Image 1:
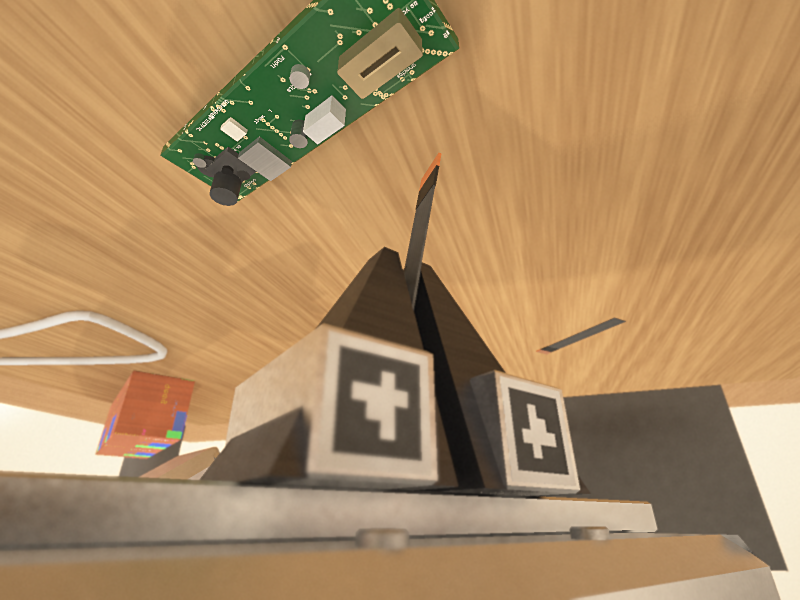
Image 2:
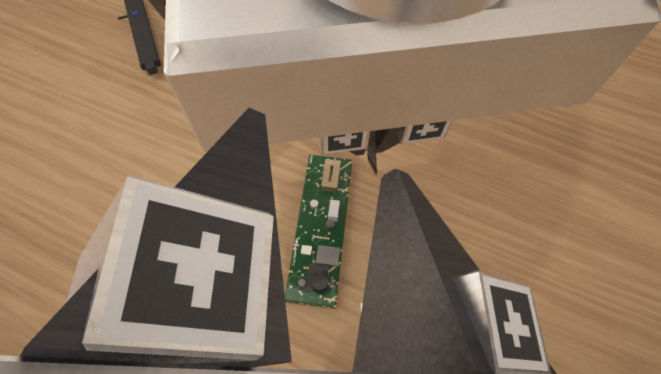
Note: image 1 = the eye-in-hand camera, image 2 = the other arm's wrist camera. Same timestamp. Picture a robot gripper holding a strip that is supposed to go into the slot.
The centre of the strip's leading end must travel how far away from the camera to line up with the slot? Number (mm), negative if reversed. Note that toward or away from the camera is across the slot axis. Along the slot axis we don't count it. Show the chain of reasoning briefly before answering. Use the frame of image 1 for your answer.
Image 1: leading end at [431, 166], slot at [379, 63]
Image 2: leading end at [372, 169], slot at [331, 173]
Let g be the gap along the axis, d the offset away from image 1's camera, and s the offset to the right in image 1
s ≈ 11.3 mm
In image 1 it looks 20.1 mm out along the axis: 0.54 g + 0.84 d - 0.09 s = 20.1
In image 2 it looks 2.6 mm out along the axis: 0.49 g - 0.57 d + 0.65 s = 2.6
Solving: g = 11.2 mm, d = 17.9 mm
=> -17.9

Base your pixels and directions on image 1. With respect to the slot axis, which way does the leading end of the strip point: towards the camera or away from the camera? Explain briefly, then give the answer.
If it were straight, the strip would be seen about 45° from end-on
It's seen about 43° from end-on
Its rear end leans 45 - 43 = 2° towards the camera, so its leading end points away from the camera
=> Away

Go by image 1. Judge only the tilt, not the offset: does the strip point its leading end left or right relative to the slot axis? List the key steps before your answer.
Leading end at [431, 166]
30 mm back along its center line: [411, 272]
If it were straight, that would be at [436, 277]
The difference has a component of 25.0 px left
At about 5.02 px/mm, that's 25.0 / 5.02 = 5.0 mm
Its rear end leans asin(5.0 / 30) = 10° that way, so its leading end points right
=> Right

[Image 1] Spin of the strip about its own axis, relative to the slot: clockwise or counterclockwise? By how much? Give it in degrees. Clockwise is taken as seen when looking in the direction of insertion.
31° counterclockwise

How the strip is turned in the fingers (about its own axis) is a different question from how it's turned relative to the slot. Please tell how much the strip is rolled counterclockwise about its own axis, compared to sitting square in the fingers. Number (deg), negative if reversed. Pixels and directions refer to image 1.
15

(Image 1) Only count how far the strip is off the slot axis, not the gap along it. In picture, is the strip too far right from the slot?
Yes

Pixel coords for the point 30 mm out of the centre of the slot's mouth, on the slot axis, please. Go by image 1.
[374, 170]

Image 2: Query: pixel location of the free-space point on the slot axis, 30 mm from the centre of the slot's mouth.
[332, 141]

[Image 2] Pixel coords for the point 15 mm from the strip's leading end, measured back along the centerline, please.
[371, 156]

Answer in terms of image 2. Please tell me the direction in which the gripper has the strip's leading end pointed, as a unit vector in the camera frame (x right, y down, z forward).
[0.12, 0.37, 0.92]

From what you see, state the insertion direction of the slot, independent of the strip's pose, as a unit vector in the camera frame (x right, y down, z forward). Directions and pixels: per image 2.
[-0.02, 0.46, 0.89]

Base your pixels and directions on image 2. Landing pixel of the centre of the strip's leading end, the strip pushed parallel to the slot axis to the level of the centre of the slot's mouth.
[370, 180]

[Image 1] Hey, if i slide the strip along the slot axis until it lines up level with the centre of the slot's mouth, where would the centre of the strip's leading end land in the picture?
[429, 133]

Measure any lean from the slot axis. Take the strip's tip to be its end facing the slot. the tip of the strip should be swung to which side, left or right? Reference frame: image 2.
left

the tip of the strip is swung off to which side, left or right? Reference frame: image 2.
right
